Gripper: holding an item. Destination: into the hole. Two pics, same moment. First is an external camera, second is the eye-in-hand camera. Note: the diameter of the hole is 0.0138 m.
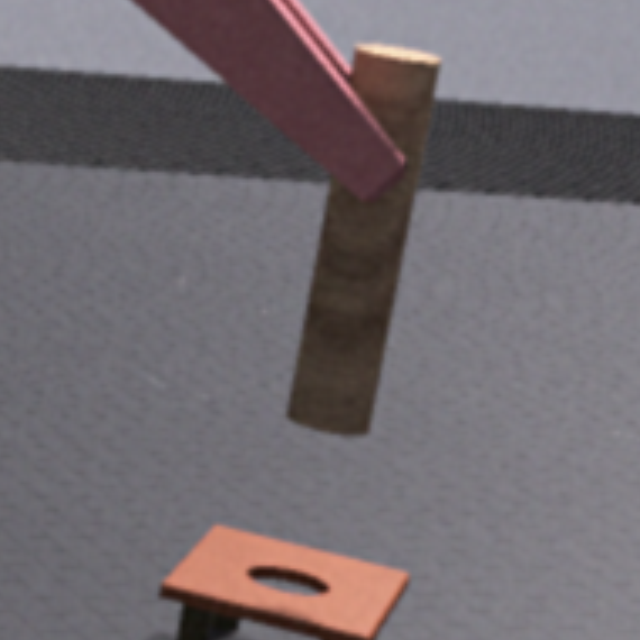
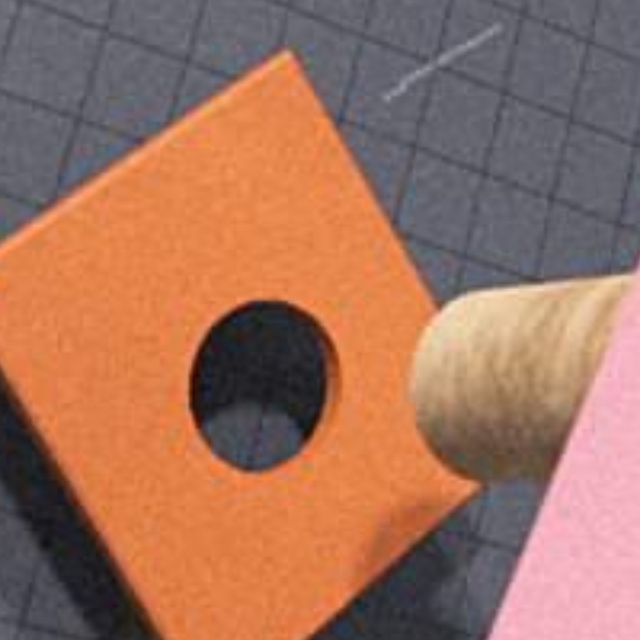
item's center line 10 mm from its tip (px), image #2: (568, 382)

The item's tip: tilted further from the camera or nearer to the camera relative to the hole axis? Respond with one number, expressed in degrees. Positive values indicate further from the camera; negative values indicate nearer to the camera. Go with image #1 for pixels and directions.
-1
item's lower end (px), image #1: (327, 423)
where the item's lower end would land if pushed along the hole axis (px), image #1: (299, 587)
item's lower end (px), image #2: (490, 386)
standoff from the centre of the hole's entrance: 29 mm

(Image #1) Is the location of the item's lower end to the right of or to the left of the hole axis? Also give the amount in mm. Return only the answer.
2 mm right

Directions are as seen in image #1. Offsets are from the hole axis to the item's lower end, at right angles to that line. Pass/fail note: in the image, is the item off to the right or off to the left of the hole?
Off to the right
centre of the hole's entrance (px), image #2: (266, 386)
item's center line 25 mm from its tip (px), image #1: (355, 279)
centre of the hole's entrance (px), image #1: (288, 580)

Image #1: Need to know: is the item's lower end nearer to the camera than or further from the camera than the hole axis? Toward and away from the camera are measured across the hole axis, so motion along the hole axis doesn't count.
nearer

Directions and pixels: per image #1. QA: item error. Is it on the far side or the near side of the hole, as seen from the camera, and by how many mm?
Near side, 2 mm
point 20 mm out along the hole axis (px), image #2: (391, 383)
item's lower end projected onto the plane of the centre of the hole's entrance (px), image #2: (300, 389)
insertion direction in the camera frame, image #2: [-0.59, 0.20, 0.78]
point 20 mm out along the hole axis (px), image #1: (307, 468)

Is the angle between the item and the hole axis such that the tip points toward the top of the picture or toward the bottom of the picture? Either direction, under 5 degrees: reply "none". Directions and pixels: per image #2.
none
